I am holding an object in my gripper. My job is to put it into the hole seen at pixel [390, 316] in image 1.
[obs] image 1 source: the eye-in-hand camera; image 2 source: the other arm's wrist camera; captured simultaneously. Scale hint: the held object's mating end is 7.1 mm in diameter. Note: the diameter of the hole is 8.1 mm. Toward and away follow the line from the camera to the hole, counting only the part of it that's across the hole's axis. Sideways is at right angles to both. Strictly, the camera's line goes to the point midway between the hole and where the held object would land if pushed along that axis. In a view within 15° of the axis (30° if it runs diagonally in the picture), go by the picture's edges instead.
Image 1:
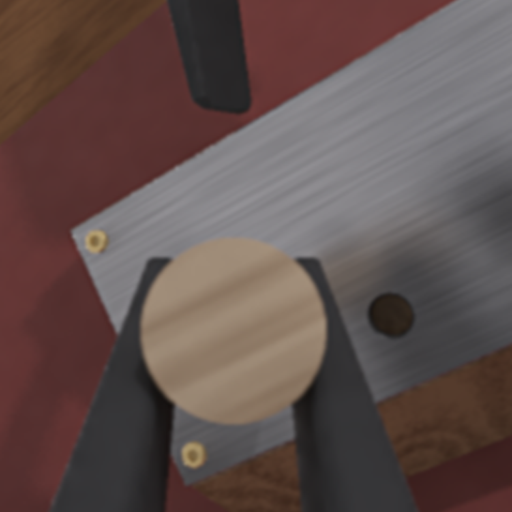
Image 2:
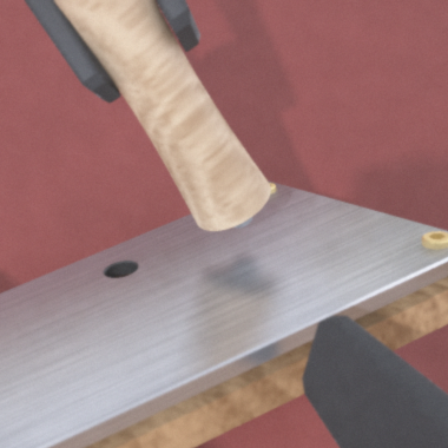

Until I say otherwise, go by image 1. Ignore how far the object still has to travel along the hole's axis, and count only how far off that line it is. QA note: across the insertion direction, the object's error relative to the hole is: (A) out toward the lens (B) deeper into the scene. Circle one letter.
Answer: B

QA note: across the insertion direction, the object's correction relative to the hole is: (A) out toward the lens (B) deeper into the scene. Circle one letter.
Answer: A

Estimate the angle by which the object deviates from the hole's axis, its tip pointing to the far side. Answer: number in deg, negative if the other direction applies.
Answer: 21
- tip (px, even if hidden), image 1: x=233, y=327
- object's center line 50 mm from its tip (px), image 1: x=233, y=328
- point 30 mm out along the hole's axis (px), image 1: x=362, y=341
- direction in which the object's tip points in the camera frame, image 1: [0.00, 0.15, 0.99]
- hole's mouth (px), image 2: x=120, y=269
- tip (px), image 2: x=242, y=220
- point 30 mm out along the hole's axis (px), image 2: x=94, y=155
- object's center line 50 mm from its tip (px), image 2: x=133, y=43
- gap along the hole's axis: 5.3 mm
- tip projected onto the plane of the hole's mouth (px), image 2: x=245, y=240
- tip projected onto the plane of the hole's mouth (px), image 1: x=242, y=323

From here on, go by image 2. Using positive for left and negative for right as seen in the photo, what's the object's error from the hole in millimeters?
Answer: -29.7 mm

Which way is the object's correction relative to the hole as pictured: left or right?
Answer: Left
